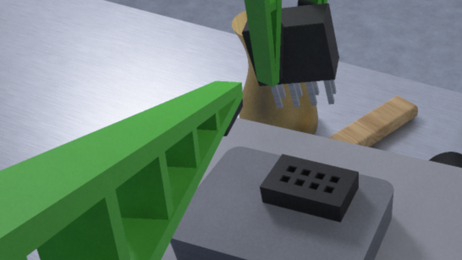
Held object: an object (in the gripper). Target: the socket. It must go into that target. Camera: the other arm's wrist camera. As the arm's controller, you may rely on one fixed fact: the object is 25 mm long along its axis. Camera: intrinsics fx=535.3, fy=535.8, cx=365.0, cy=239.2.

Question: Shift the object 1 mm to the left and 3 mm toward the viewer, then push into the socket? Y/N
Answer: No. Swing the object's top 9 degrees to the right, pivoting on its leading end. Turn it 15 degrees clockwise, as seen from its top. Then make that move, and push it straight in.
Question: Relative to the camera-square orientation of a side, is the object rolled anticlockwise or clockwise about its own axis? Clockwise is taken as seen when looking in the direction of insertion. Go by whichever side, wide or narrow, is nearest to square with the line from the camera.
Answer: clockwise
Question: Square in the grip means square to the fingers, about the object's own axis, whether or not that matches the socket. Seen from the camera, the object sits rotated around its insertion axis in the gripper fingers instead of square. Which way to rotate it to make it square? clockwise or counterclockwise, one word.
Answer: clockwise
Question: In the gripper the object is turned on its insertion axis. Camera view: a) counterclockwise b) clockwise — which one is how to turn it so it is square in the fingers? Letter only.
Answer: b
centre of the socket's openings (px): (309, 179)
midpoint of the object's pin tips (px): (306, 99)
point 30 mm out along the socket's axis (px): (302, 99)
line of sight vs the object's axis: 58 degrees
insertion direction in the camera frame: [-0.01, 0.66, 0.75]
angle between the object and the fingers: 16 degrees
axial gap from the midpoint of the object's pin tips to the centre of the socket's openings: 28 mm
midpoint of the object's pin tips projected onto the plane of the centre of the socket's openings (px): (312, 172)
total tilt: 9 degrees
